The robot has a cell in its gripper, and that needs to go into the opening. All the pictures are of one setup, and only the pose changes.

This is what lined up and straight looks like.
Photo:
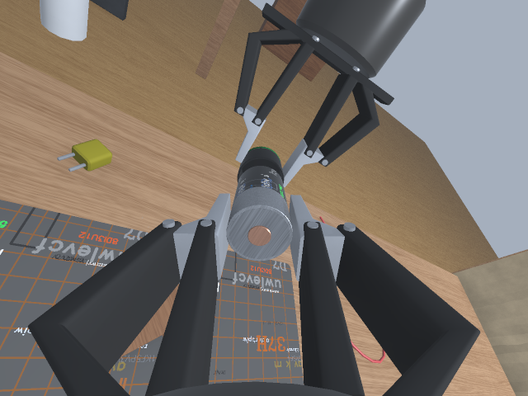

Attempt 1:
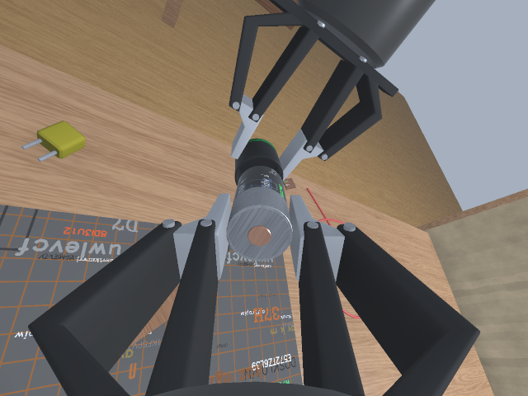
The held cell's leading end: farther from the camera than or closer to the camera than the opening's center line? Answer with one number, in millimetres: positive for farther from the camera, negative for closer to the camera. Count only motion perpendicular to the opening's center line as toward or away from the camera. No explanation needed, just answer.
2.2
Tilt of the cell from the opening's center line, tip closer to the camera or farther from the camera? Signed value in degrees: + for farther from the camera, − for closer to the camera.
10
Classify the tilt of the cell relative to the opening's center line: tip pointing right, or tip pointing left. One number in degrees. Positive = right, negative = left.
4
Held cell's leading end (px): (260, 187)
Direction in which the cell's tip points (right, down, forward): [-0.01, -0.43, 0.90]

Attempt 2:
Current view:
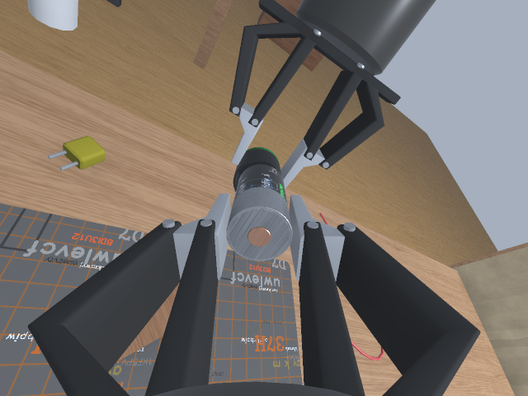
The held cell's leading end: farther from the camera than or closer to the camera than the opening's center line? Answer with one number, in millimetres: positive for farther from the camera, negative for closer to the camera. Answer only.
-0.7
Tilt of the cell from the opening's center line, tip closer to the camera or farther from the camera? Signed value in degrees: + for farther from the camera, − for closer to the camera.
0
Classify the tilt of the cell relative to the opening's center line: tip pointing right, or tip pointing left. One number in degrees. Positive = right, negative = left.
0
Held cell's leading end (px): (261, 185)
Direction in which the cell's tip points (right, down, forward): [0.00, -0.45, 0.89]

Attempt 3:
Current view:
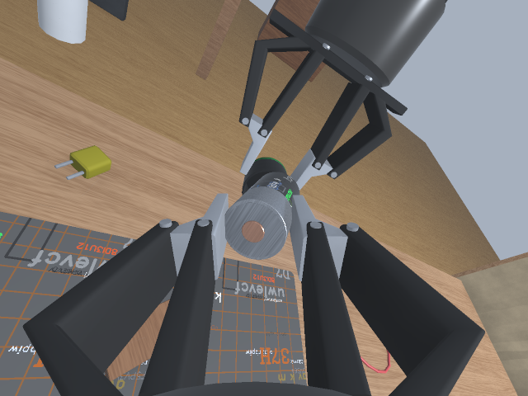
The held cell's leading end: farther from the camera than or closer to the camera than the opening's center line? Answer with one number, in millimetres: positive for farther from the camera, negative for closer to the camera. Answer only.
-0.7
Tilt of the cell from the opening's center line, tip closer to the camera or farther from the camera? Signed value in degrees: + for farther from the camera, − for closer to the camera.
8
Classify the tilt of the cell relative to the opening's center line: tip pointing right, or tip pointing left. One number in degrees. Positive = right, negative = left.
14
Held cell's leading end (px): (277, 193)
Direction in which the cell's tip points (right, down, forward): [0.24, -0.32, 0.92]

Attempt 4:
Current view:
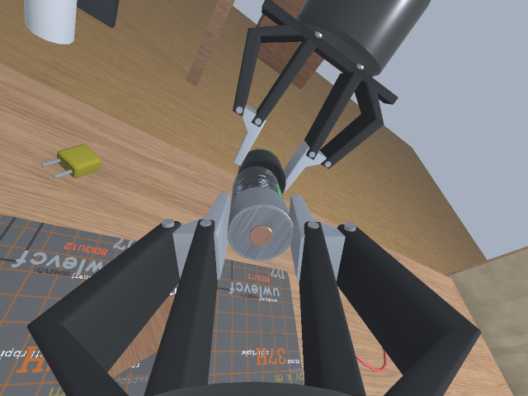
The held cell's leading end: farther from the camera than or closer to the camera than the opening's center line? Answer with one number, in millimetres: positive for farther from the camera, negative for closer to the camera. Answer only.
1.6
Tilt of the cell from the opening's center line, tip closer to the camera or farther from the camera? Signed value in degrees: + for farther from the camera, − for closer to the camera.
-1
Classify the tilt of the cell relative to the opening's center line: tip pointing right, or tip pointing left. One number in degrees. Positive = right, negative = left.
-2
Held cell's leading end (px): (255, 187)
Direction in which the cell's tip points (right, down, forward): [-0.07, -0.42, 0.91]

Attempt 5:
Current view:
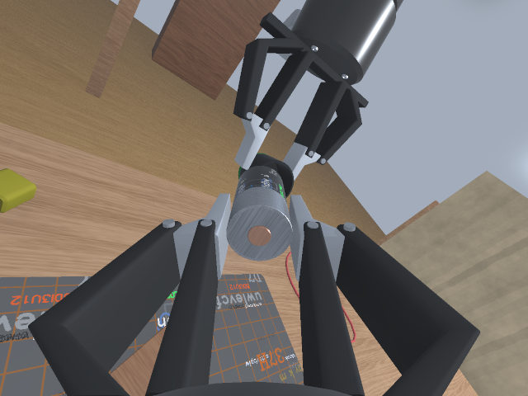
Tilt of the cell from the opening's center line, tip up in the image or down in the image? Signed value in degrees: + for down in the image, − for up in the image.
-4
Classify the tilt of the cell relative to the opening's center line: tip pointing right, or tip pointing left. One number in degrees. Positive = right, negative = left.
22
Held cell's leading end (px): (260, 187)
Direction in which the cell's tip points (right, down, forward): [-0.01, -0.43, 0.90]
